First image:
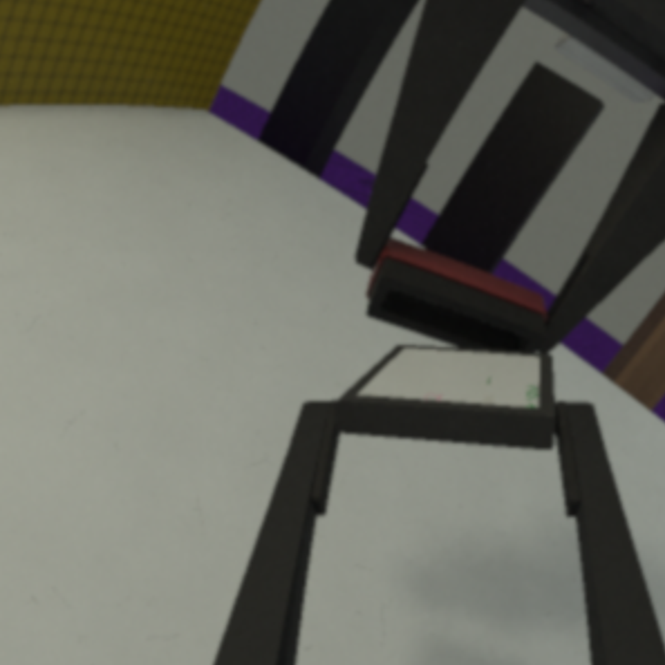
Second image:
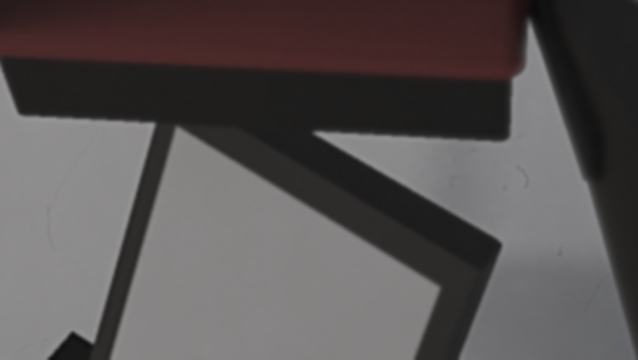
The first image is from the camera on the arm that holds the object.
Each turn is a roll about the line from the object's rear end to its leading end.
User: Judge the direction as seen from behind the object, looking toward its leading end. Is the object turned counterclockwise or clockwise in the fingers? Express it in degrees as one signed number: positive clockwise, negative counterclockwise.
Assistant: +1.8
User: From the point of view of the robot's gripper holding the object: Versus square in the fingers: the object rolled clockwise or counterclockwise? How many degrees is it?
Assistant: clockwise, 1.8 degrees
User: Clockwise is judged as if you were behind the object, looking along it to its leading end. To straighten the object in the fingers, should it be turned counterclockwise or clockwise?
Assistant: counterclockwise
